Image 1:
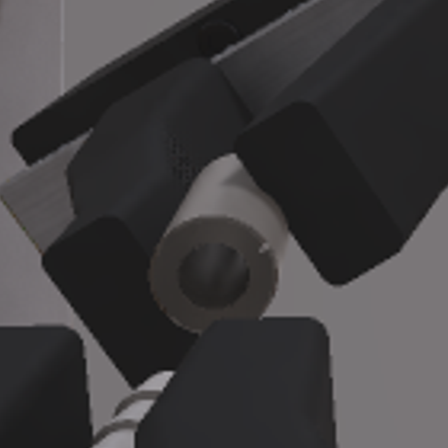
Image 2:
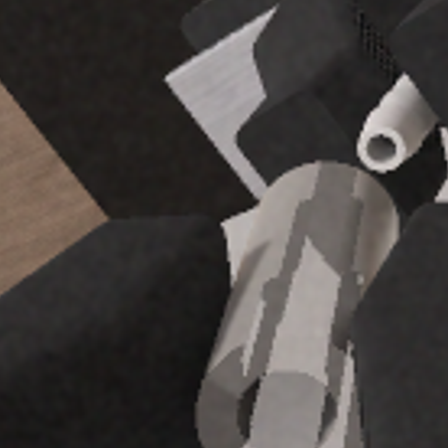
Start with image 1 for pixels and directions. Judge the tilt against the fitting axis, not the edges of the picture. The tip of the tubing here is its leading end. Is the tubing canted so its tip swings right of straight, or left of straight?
Right
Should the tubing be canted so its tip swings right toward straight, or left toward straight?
Left
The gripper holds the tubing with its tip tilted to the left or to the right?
The tip is tilted to the right.
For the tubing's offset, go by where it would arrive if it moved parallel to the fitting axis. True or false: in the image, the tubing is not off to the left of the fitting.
False
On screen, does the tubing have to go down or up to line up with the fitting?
Down
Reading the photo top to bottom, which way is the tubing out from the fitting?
Toward the top
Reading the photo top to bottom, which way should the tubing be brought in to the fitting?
Toward the bottom
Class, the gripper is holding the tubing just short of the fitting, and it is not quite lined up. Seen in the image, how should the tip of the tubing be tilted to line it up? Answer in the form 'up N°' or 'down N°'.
down 4°
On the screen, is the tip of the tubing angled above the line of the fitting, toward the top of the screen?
Yes
